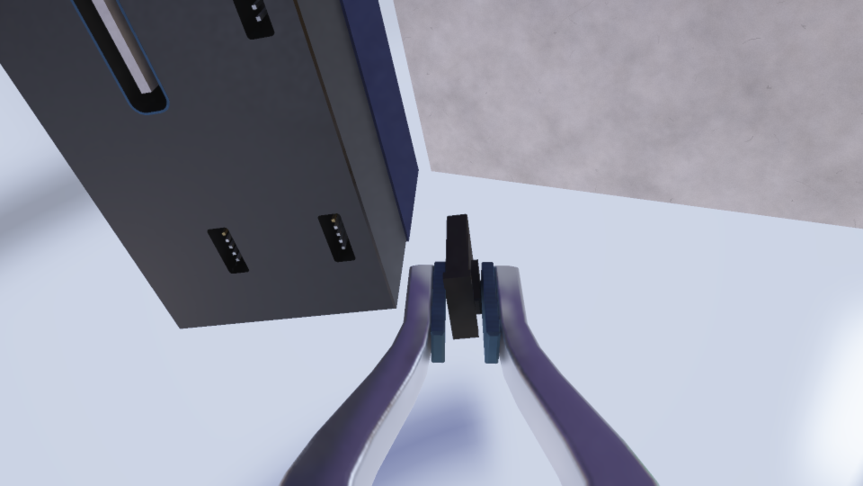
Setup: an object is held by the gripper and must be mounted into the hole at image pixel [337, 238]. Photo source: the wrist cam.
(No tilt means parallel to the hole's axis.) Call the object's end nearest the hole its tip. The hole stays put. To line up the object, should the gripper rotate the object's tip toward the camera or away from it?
Rotate the tip 7° toward the camera.
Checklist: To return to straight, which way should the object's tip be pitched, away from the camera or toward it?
The tip should be pitched 7° toward the camera.
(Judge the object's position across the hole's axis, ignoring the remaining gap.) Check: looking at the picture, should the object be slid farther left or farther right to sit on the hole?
Farther left
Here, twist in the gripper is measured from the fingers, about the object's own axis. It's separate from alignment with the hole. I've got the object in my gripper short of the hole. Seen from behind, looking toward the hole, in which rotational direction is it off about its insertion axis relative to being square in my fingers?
Counter-clockwise
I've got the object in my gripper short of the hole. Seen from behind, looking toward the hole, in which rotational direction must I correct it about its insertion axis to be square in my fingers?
Clockwise
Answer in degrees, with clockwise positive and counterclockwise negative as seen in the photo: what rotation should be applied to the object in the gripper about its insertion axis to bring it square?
+8°
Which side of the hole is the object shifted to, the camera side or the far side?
The camera side, 6 mm.
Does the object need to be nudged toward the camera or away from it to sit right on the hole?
Away from it
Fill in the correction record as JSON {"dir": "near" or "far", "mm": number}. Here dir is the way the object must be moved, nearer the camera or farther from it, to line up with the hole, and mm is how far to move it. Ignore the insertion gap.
{"dir": "far", "mm": 6}
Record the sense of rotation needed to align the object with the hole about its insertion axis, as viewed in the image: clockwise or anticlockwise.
anticlockwise
